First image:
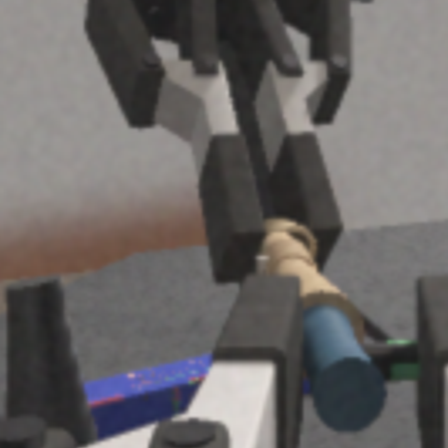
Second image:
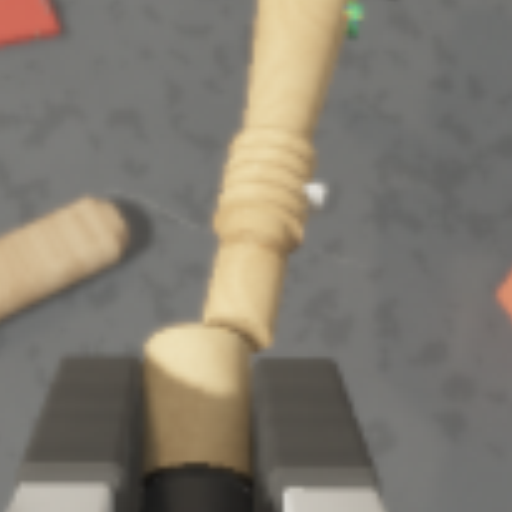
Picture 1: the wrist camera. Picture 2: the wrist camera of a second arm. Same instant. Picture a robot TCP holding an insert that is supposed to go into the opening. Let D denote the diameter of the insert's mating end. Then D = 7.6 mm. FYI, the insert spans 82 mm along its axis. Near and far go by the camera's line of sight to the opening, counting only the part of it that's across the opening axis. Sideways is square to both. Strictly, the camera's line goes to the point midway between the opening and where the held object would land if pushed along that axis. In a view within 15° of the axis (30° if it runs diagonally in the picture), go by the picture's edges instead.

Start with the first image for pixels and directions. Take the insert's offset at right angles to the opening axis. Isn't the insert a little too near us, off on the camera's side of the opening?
Yes

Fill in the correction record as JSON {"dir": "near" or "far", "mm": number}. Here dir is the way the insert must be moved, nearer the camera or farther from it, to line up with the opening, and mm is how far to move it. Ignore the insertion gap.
{"dir": "far", "mm": 4.0}

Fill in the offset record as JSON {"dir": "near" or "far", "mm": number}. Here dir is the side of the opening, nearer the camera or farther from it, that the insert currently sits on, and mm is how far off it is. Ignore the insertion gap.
{"dir": "near", "mm": 4.0}

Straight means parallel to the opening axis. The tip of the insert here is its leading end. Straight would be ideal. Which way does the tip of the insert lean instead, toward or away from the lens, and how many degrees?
Away from the lens, 9°

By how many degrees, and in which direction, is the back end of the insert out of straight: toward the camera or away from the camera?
9°, toward the camera

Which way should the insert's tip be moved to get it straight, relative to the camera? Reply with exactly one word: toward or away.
toward

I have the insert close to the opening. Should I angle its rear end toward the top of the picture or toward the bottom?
Top

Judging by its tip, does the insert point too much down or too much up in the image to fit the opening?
up

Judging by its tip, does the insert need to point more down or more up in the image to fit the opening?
down
